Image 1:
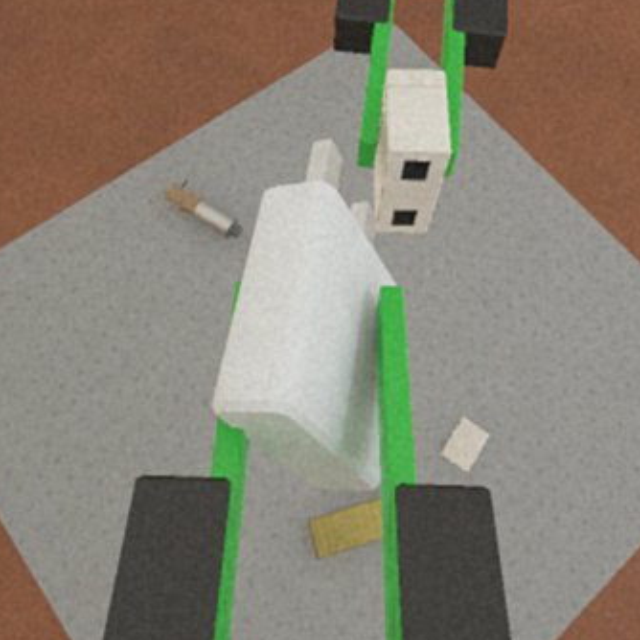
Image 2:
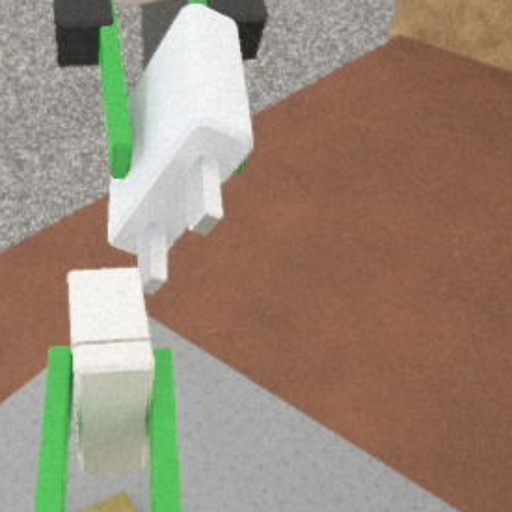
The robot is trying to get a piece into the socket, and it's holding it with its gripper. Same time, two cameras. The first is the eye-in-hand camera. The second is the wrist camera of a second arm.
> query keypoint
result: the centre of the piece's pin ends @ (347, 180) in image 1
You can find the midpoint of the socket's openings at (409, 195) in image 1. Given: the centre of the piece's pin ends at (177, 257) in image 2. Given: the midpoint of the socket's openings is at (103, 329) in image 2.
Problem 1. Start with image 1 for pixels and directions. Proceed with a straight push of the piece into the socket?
Not yet. Tilt the piece's rear end 6.6° to the right and 5.4° away from the viewer, pivoting on its tip. Roll it 24.7° clockwise, as seen from its rear end. Move the piece 14.2 mm to the right and 16.5 mm away from the viewer. Then slide it straight in.

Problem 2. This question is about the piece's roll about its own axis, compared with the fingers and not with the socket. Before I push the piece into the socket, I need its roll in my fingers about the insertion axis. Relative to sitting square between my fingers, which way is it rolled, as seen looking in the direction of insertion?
Counterclockwise

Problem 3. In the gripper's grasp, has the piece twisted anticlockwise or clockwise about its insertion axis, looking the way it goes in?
Anticlockwise

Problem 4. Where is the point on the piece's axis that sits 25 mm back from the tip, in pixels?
(331, 277)

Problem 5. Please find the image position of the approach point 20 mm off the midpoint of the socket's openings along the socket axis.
(412, 270)

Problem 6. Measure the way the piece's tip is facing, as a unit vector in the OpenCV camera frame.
[0.15, -0.82, 0.56]

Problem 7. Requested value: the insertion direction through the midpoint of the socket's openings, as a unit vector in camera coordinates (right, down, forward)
[0.03, -0.87, 0.49]

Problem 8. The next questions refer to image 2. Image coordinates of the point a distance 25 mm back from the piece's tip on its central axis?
(174, 173)

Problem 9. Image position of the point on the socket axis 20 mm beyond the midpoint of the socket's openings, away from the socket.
(95, 263)

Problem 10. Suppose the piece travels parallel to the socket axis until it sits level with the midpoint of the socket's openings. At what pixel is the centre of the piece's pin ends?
(181, 277)

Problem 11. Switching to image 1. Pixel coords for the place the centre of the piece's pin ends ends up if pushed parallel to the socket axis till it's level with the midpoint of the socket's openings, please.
(347, 158)
